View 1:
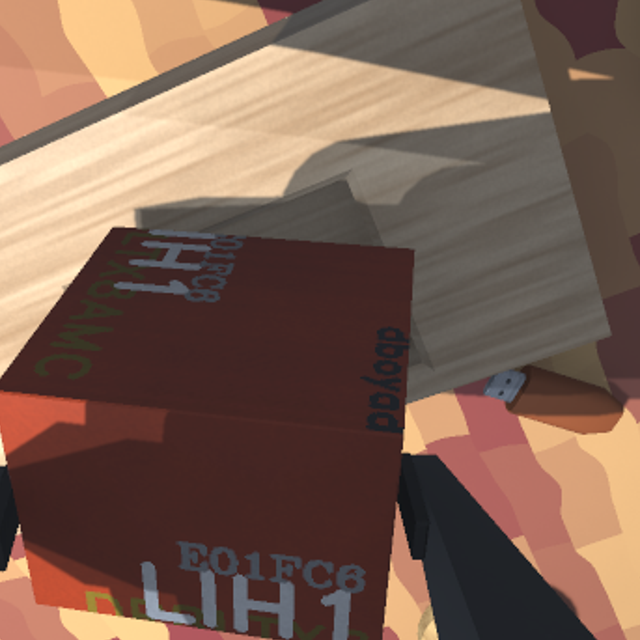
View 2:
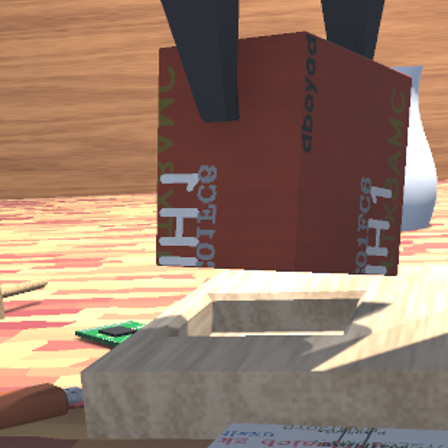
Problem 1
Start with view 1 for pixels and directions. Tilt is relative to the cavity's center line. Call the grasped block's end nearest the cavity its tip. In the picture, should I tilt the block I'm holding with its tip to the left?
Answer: Yes

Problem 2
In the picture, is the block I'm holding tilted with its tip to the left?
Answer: No

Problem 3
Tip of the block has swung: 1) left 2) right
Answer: 2

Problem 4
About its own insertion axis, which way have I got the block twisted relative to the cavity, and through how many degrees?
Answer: Clockwise, through 24 degrees.

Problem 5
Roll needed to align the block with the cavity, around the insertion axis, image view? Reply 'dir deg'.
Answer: ccw 24

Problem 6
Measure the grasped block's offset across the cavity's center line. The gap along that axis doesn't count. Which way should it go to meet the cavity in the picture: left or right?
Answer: Left

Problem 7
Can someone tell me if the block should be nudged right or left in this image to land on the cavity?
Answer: It should be nudged left.

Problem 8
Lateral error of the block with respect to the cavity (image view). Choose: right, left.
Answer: Right

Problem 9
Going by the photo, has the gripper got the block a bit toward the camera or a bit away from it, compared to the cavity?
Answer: A bit toward the camera, 6.1 mm.

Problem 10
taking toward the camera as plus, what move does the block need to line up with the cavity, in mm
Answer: -6.1 mm

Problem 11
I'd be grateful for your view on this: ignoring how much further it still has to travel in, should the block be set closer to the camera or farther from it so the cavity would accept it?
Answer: farther
